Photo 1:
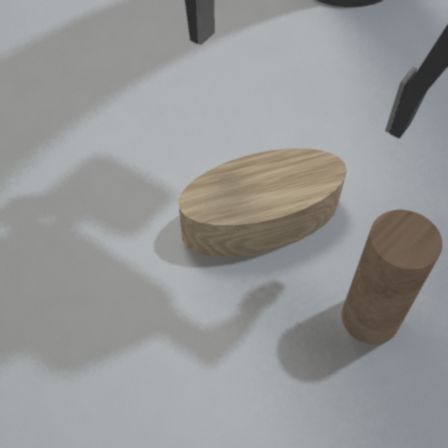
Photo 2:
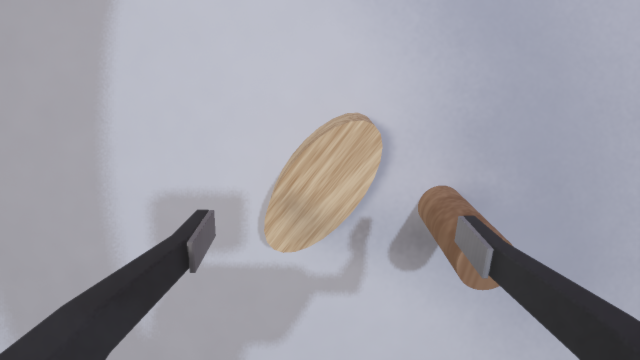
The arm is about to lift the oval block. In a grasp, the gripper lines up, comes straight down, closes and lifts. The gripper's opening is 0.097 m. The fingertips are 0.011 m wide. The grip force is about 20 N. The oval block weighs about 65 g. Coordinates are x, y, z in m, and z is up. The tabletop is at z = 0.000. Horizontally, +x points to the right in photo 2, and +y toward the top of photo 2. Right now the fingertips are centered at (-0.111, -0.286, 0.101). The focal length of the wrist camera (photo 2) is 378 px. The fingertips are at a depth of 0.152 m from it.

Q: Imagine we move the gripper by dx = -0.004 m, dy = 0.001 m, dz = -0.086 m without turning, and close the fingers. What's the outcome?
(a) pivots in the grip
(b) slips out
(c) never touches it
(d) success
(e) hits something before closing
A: d

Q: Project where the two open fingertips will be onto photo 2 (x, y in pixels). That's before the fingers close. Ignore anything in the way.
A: (243, 163) and (400, 167)

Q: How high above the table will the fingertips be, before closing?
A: 0.014 m
